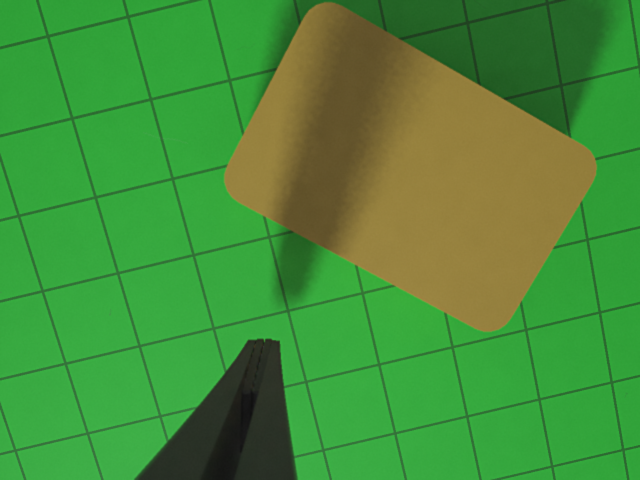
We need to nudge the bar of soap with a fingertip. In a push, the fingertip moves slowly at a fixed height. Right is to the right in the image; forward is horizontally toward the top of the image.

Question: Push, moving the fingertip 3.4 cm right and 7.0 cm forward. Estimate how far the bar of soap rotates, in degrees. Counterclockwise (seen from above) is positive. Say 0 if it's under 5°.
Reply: -41
